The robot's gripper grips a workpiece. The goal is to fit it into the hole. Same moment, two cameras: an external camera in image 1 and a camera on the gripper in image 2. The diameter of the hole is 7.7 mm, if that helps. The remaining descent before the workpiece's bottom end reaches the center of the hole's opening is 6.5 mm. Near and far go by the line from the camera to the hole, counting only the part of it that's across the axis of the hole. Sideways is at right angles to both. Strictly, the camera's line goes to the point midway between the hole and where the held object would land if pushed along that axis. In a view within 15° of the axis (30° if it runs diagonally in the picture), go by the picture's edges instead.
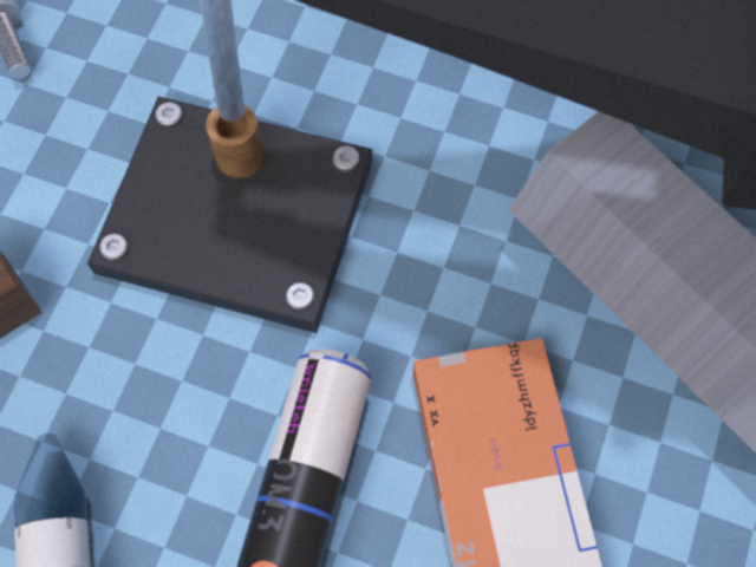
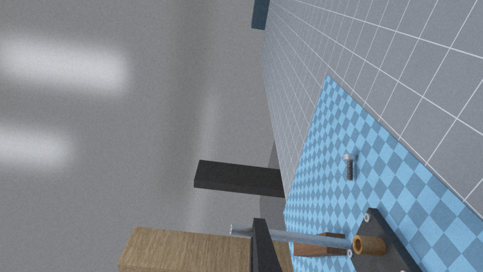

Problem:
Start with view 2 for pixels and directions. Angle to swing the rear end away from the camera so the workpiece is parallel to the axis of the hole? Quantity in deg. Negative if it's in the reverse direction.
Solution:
3.9
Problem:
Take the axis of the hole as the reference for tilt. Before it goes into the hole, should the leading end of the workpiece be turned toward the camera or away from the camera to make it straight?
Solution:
toward
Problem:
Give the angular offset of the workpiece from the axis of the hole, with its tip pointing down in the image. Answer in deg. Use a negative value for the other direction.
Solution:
1.1
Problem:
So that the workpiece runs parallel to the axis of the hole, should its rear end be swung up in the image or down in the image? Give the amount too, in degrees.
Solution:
down, 1.1°
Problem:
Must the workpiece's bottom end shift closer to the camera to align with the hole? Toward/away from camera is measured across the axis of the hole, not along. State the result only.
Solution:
no
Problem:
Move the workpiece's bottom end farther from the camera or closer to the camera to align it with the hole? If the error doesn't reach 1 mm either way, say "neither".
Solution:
neither
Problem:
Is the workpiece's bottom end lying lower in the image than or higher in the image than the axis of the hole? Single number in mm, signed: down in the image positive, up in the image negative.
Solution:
0.5
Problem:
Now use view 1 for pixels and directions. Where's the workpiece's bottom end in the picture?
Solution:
(231, 109)
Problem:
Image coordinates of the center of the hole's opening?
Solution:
(231, 123)
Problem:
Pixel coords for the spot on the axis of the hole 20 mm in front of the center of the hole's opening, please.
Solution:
(219, 77)
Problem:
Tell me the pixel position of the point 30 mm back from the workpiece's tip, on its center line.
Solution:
(219, 28)
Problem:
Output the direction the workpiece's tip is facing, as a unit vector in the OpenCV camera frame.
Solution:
[-0.05, 0.42, 0.90]
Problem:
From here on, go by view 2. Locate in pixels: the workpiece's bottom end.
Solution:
(348, 244)
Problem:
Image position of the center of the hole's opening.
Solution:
(357, 244)
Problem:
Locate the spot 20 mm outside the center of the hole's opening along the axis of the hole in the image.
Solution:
(329, 241)
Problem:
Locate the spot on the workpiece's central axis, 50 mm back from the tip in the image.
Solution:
(279, 235)
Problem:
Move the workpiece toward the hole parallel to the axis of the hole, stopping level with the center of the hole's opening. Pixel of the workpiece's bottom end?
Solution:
(357, 245)
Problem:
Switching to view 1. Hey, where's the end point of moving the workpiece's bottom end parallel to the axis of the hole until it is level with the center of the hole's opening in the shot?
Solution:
(234, 123)
